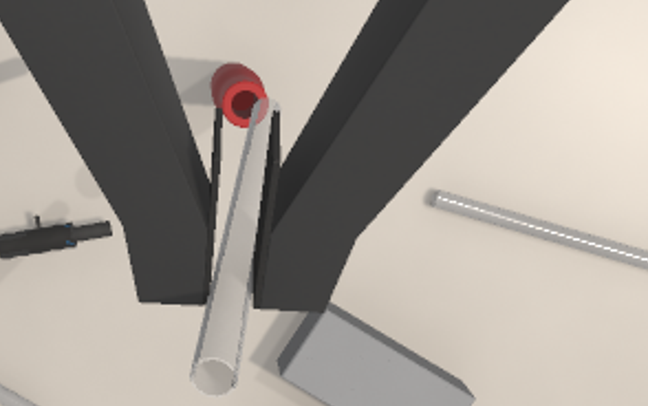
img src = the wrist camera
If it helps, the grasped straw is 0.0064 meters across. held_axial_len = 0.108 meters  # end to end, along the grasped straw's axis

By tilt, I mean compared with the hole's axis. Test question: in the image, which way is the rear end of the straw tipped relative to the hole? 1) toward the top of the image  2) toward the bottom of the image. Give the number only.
2
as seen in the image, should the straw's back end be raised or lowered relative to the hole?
it should be raised.
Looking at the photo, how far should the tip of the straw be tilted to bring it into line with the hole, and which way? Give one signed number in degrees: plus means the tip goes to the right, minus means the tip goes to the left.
-7°
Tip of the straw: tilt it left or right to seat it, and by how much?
Left by 7°
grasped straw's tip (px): (266, 111)
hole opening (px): (245, 104)
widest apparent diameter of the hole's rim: 29 px
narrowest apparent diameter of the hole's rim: 28 px
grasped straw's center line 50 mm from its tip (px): (248, 200)
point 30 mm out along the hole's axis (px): (250, 113)
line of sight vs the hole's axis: 4°
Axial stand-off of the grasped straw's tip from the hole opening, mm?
Hard to tell when looking along the axis: probably 24 to 51 mm. A side view would help.
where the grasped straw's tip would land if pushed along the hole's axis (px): (259, 102)
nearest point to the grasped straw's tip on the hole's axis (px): (250, 113)
